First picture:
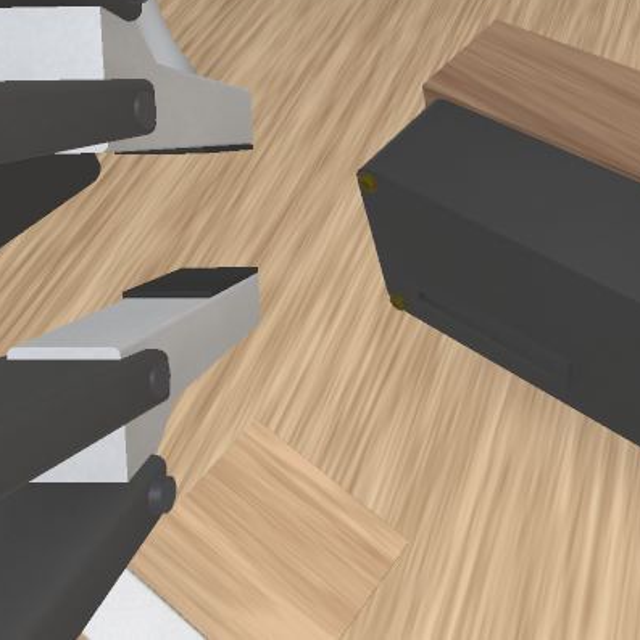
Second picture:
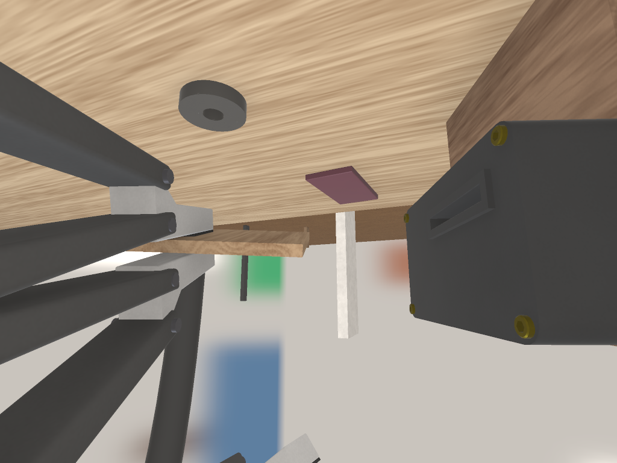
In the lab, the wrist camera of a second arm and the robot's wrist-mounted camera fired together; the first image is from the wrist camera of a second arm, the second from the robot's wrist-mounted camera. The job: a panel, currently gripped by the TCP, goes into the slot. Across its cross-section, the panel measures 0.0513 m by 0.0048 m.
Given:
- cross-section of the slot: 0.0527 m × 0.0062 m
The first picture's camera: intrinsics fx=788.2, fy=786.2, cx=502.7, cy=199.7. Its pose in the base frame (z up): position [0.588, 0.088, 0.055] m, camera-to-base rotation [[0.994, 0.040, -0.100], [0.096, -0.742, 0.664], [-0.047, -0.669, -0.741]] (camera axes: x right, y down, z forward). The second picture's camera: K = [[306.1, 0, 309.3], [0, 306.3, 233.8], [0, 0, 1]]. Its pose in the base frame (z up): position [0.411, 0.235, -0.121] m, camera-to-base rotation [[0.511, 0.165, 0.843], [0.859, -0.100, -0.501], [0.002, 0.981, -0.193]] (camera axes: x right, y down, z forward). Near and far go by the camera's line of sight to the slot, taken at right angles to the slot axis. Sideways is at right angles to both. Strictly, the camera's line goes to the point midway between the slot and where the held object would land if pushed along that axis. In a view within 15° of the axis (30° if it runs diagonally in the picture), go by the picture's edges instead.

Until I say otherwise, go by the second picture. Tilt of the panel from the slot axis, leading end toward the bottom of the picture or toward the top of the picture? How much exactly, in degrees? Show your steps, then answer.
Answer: Leading end at [306, 242]
50 mm back along its center line: [196, 238]
If it were straight, that would be at [195, 243]
The difference has a component of 4.5 px toward the top of the picture
At about 2.22 px/mm, that's 4.5 / 2.22 = 2.0 mm
Its back end leans asin(2.0 / 50) = 2° that way, so its leading end points toward the bottom of the picture
Final answer: down, 2 deg
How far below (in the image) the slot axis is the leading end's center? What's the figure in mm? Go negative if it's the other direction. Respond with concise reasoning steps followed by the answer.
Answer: Leading end at [306, 242], slot at [450, 211]
Gap along the axis ≈ 64.9 mm
Pushed straight in, it lands at [455, 241]
Its miss has a component of 29.9 px toward the bottom of the picture
Scale that way ≈ 2.25 px/mm
Offset = 29.9 / 2.25 = 13.3 mm
Final answer: +13.3
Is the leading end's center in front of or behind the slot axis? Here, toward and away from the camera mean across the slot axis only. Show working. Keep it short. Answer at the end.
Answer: The second picture: leading end at [306, 242], slot at [450, 211]
The first picture: leading end at [330, 479], slot at [484, 333]
Let g be the gap along the axis, d the offset away from the second picture's camera, and s the offset downward in the second picture
s ≈ 13.3 mm
In the second picture it looks 57.8 mm out along the axis: 0.92 g + 0.38 d - 0.02 s = 57.8
In the first picture it looks -7.3 mm across the axis (right is positive): 0.98 d - 0.18 s = -7.3
Solving: g = 65.2 mm, d = -5.0 mm
Final answer: in front
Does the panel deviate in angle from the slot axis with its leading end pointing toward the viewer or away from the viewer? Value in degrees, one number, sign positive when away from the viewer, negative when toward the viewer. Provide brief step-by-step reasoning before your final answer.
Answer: If it were straight, the panel would be seen about 93° from end-on
It's seen about 93° from end-on
Its back end leans 93 - 93 = 0°
Final answer: 0
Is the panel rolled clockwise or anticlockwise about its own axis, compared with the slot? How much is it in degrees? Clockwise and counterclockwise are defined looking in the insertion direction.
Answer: clockwise, 16 deg
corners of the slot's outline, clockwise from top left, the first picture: [417, 290], [555, 367], [555, 378], [420, 301]
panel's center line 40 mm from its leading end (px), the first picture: [216, 622]
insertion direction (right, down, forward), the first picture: [0.56, -0.63, 0.53]
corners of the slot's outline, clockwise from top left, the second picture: [429, 218], [479, 184], [480, 200], [430, 230]
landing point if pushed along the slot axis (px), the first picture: [475, 304]
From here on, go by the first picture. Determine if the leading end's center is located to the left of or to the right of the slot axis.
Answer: left
